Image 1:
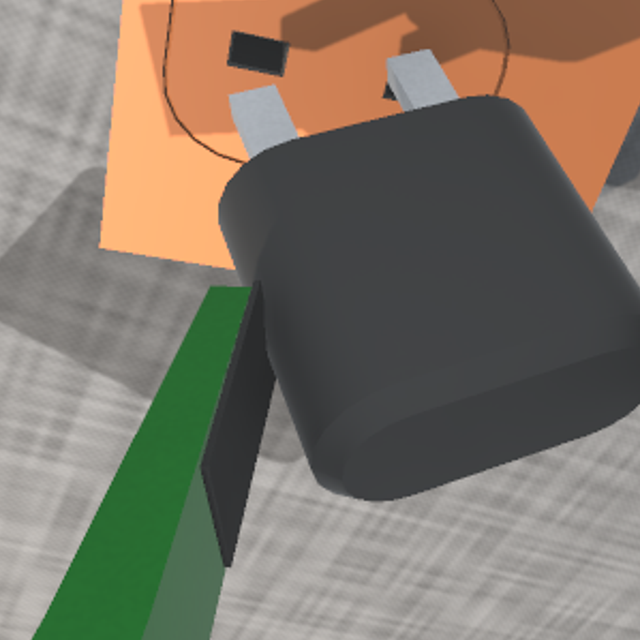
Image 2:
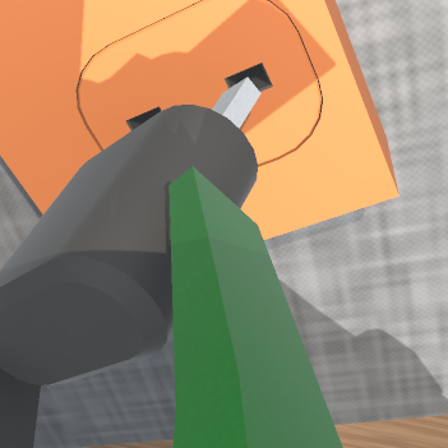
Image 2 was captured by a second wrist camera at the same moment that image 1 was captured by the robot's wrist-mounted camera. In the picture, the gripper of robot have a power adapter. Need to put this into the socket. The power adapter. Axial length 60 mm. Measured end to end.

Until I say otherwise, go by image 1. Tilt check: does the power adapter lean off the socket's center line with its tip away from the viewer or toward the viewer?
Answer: toward
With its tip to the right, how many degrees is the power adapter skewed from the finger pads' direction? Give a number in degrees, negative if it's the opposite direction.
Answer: -24
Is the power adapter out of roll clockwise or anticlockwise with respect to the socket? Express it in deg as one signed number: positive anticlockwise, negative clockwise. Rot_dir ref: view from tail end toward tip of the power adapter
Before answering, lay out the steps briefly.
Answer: Across its tip, its midline runs from [229, 104] to [428, 58]
Matched to the socket, that would run from [229, 79] to [424, 82]
So it's rolled about 17° anticlockwise
Answer: 17
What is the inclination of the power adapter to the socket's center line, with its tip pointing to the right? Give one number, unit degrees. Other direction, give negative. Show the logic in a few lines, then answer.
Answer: Tip at [331, 80]
50 mm back along its center line: [470, 353]
If it were straight, that would be at [330, 331]
The difference has a component of 143.5 px to the right
At about 9.25 px/mm, that's 143.5 / 9.25 = 15.5 mm
Its tail end leans asin(15.5 / 50) = 18° that way, so its tip points to the left
Answer: -18
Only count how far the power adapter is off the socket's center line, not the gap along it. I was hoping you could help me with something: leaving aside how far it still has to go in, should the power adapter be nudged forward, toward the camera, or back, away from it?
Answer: back
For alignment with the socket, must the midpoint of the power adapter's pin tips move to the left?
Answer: no
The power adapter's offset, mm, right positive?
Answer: -0.8 mm
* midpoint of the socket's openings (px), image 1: [337, 70]
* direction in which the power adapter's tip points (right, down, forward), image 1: [-0.39, -0.74, 0.55]
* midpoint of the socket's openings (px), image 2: [196, 104]
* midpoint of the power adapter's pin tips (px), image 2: [202, 117]
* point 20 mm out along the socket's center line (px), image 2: [190, 158]
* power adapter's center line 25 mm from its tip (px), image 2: [149, 195]
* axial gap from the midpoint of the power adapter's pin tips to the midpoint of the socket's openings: 4.4 mm
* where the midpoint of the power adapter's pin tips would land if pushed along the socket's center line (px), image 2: [203, 105]
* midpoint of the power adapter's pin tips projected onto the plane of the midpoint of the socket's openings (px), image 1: [331, 64]
